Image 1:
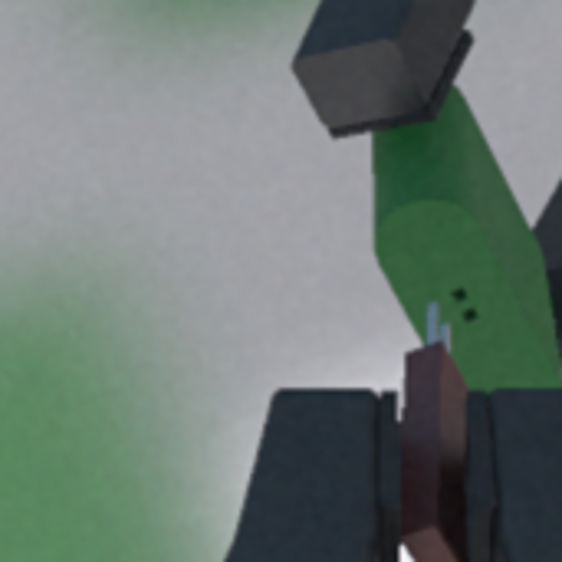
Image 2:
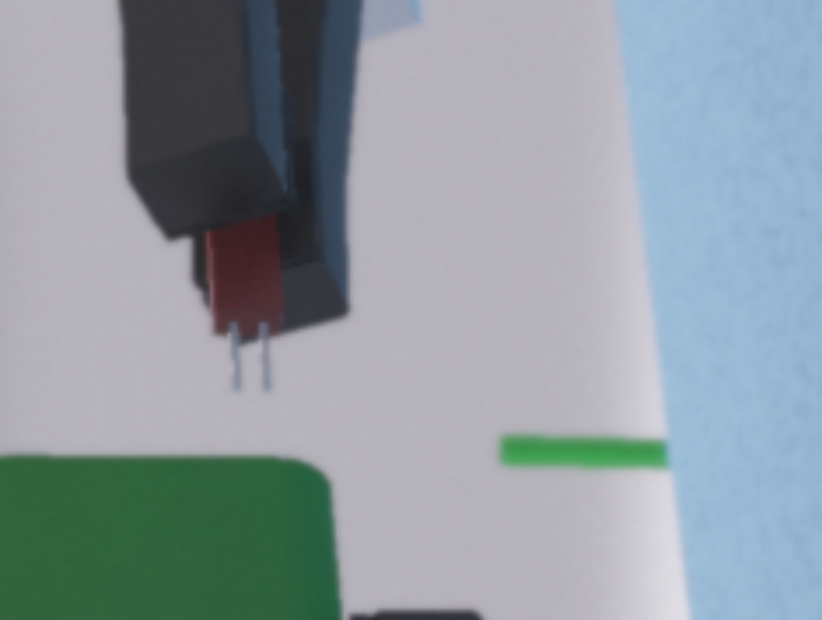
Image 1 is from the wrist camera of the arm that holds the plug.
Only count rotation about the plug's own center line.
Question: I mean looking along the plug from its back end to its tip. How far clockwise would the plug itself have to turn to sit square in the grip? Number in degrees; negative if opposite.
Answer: +25.2

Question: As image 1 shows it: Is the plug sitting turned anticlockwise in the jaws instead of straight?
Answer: yes

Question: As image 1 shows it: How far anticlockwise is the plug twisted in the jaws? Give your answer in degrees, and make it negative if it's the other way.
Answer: +25.2

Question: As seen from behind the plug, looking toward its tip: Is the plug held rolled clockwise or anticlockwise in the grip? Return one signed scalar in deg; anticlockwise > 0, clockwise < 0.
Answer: +25.2
